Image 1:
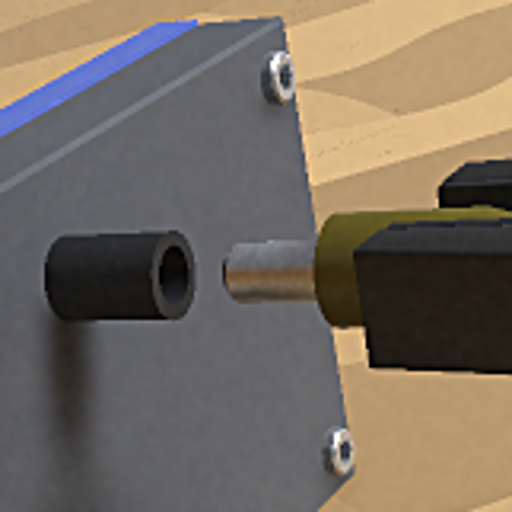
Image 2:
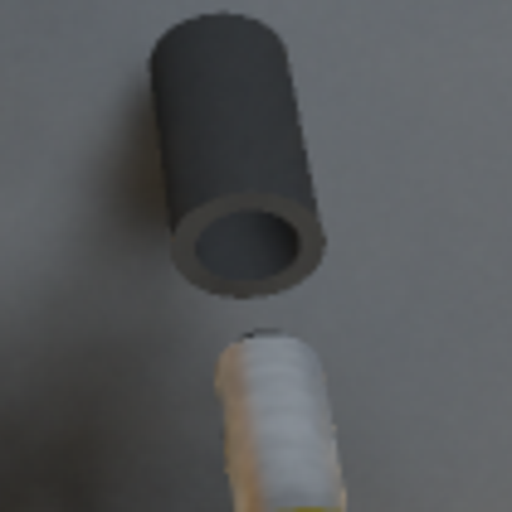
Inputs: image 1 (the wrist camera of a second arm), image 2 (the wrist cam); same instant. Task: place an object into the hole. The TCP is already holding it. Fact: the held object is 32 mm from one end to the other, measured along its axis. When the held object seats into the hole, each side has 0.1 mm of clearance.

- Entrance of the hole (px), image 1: (173, 275)
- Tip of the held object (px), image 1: (232, 273)
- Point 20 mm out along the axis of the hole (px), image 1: (366, 270)
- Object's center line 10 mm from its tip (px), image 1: (328, 271)
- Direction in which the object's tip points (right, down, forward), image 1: [-0.85, -0.06, 0.52]
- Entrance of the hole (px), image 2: (247, 245)
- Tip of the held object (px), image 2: (265, 355)
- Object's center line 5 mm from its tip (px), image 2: (280, 451)
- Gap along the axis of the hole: 6.3 mm
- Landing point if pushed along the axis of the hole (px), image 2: (247, 244)
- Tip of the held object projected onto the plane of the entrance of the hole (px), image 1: (173, 275)
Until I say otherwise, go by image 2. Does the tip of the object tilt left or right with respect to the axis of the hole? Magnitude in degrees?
0°
